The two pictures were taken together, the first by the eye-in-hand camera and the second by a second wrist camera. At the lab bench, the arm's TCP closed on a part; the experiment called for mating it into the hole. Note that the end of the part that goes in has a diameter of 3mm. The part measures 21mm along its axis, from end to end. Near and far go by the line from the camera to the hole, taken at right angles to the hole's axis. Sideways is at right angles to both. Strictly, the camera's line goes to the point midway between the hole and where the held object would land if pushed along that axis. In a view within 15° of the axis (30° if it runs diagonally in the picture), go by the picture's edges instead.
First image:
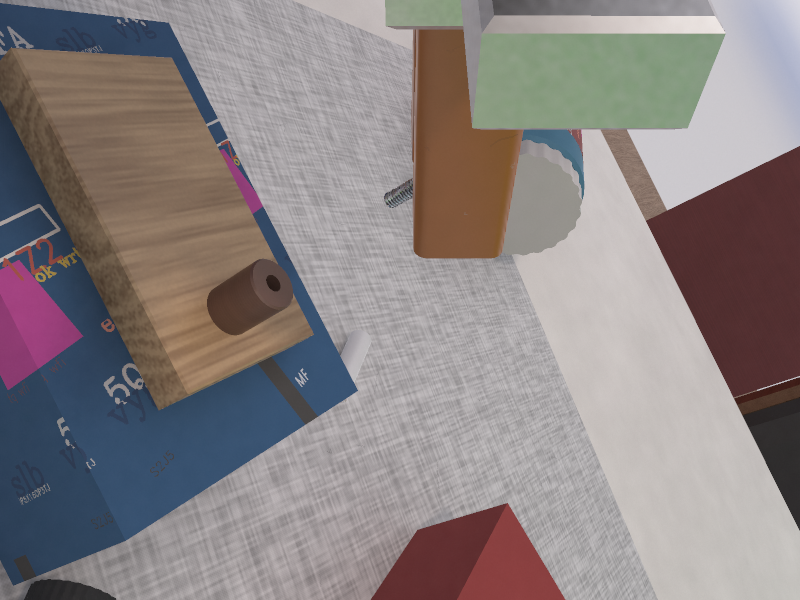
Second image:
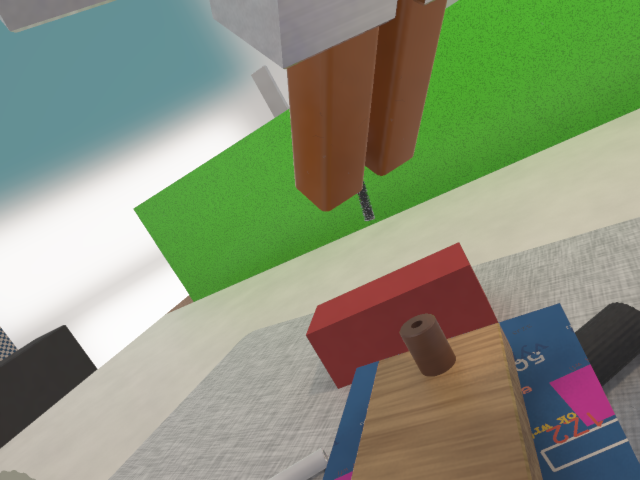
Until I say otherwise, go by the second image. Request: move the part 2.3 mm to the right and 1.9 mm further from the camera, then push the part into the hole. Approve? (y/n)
No. That move goes the wrong way. Tilt the part's back end 12 degrees to the left, pivoting on its tip. Move the part 2.3 mm to the left and 1.9 mm further from the camera. Then guide it straight in.
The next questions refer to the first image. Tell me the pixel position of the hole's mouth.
(273, 283)
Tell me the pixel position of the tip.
(390, 200)
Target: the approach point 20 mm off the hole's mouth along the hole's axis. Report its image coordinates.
(345, 238)
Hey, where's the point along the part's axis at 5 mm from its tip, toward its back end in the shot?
(410, 189)
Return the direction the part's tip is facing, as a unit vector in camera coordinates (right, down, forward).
[-0.67, 0.27, 0.69]
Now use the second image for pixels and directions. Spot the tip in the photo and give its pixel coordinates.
(369, 219)
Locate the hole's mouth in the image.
(416, 324)
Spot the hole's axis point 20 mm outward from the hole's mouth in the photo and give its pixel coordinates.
(384, 264)
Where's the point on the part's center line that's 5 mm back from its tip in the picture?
(364, 201)
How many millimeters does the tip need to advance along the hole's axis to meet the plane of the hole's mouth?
33.4 mm
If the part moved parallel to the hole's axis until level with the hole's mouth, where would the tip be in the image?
(425, 323)
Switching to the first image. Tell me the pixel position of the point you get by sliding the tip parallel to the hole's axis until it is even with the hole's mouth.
(261, 281)
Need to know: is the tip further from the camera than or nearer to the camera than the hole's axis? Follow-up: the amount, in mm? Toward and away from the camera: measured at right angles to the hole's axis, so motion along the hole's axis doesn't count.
Nearer, 2.6 mm
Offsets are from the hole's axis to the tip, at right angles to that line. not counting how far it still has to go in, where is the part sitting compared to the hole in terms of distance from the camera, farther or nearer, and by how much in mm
nearer, 2.6 mm
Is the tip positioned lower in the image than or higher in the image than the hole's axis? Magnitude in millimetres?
Higher, 1.5 mm
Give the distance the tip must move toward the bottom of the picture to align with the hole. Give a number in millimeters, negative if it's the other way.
+1.5
